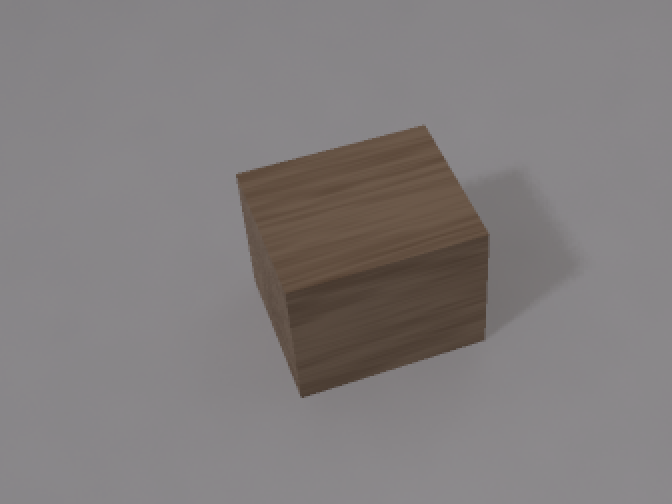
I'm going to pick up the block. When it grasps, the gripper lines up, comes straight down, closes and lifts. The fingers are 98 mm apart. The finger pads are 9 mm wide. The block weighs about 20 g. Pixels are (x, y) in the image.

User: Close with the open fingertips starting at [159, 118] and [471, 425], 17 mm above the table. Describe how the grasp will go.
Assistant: It's held firmly, and lifts cleanly.
